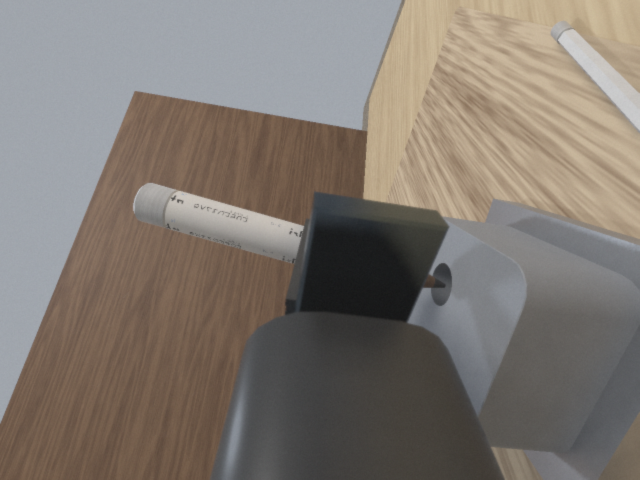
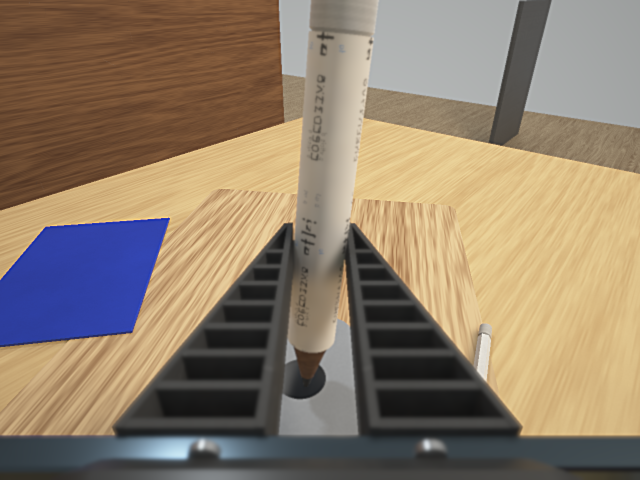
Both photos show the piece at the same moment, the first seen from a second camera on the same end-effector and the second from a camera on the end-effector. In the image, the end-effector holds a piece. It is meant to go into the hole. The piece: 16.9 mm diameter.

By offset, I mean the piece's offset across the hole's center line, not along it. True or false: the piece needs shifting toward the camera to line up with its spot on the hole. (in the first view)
False
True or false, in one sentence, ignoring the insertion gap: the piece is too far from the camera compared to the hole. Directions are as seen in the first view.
False, it is not too far from the camera.
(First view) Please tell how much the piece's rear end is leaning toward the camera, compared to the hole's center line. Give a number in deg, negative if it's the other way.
-2
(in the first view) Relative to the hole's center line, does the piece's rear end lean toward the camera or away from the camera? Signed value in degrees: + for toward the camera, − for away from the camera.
-2
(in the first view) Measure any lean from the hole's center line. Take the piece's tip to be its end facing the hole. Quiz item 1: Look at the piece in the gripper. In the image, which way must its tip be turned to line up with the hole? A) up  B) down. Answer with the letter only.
A
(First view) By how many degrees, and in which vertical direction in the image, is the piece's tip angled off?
8° down
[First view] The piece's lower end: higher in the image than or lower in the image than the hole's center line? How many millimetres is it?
0.5 mm lower
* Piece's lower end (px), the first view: (444,285)
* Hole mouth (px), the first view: (440,284)
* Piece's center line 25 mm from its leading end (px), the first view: (390,270)
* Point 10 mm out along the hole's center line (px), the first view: (419,281)
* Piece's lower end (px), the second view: (306,385)
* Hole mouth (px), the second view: (301,378)
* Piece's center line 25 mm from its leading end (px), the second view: (311,332)
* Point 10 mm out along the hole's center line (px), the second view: (300,360)
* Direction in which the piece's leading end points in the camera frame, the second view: [-0.09, 0.90, 0.42]
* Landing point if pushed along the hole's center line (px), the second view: (306,386)
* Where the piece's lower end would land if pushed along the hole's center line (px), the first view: (445,286)
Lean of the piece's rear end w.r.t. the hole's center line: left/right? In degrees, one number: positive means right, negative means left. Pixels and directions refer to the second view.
6
